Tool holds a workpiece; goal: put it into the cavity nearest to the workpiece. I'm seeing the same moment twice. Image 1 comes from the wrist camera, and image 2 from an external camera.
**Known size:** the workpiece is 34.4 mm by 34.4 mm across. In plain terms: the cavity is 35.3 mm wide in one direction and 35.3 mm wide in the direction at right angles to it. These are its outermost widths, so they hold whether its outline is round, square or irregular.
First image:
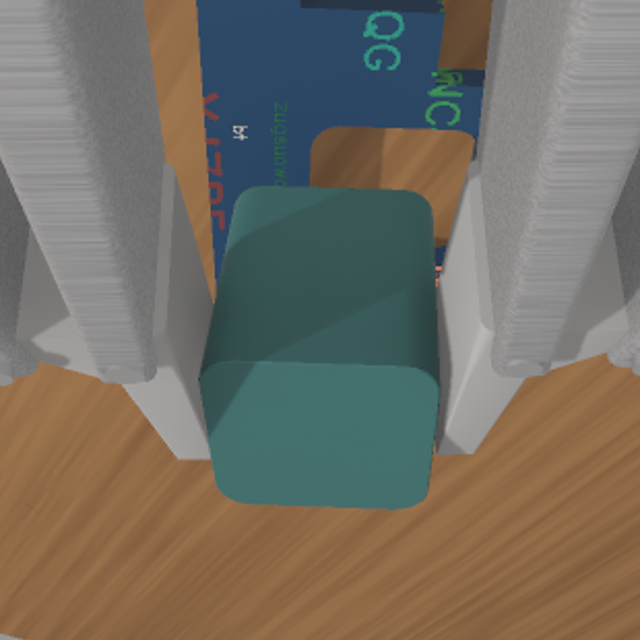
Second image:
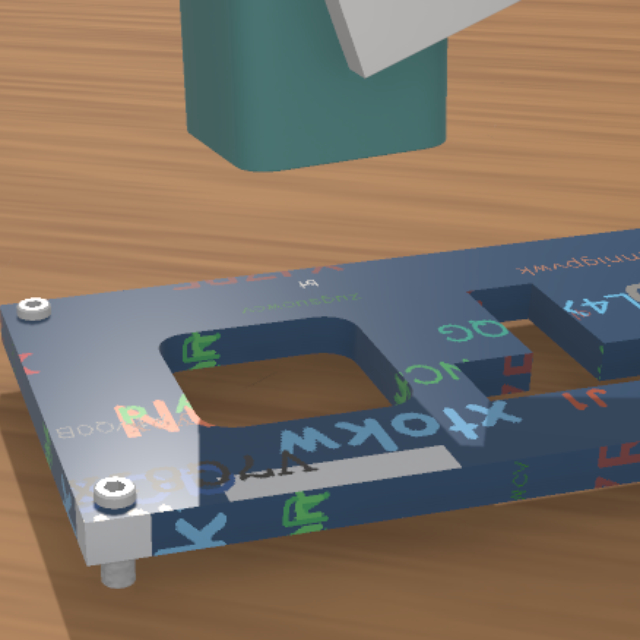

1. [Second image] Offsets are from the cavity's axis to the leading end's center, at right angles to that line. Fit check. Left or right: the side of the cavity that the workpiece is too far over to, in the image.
Right
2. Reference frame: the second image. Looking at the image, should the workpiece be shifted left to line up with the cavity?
Yes
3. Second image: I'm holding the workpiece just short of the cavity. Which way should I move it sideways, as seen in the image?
Left.
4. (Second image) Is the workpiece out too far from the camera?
Yes
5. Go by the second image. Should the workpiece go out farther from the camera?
No
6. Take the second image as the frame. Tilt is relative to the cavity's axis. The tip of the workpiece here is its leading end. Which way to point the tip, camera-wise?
Away from the camera.
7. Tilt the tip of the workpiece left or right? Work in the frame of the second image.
Left
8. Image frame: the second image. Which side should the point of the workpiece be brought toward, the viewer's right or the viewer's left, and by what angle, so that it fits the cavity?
The viewer's left, 3°
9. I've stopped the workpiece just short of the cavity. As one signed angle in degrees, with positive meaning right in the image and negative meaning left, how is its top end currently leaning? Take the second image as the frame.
-3°
